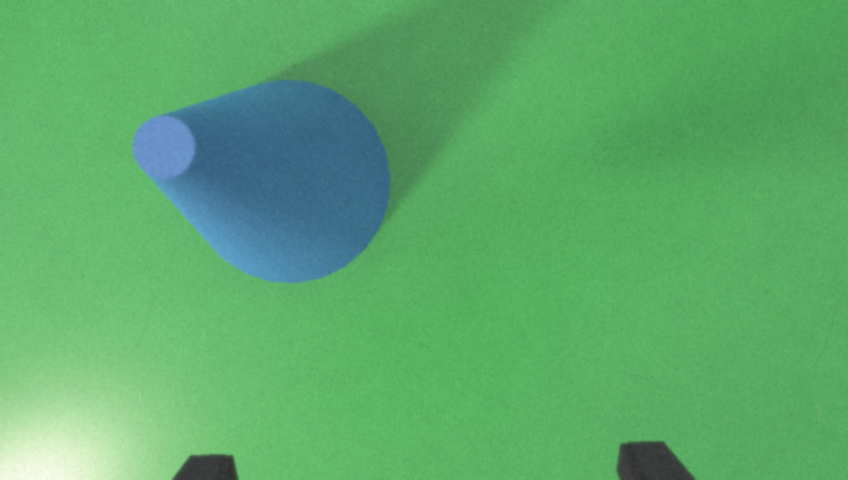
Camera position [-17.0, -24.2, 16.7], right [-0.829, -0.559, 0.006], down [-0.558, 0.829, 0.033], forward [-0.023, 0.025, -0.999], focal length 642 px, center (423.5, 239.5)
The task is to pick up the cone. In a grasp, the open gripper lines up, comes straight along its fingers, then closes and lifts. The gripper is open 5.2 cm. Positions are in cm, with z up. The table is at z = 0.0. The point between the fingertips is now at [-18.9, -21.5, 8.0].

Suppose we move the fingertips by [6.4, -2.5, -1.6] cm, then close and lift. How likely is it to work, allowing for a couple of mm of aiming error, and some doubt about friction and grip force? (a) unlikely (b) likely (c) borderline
a
